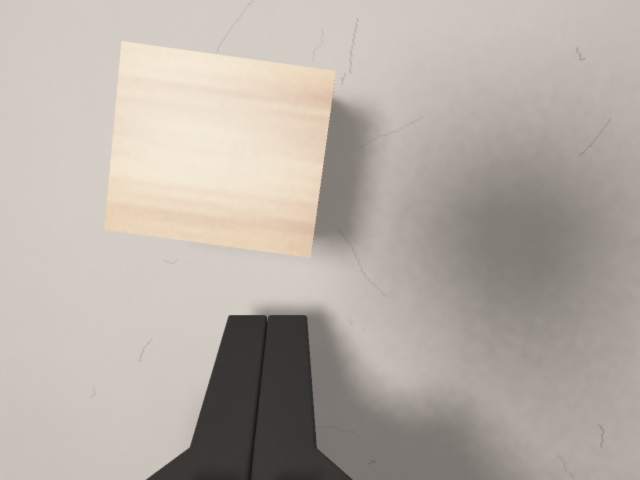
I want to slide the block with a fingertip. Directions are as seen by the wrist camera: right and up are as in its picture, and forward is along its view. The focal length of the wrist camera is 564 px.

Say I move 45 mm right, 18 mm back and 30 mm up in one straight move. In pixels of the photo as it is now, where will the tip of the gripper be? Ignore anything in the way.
(540, 195)

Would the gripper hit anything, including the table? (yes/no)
no
